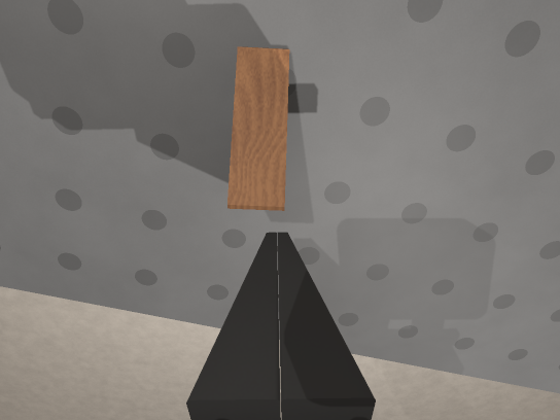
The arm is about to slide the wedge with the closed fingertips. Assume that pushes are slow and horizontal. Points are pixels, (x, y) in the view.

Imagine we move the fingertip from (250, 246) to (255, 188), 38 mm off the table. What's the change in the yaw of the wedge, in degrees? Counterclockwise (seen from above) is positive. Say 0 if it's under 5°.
0
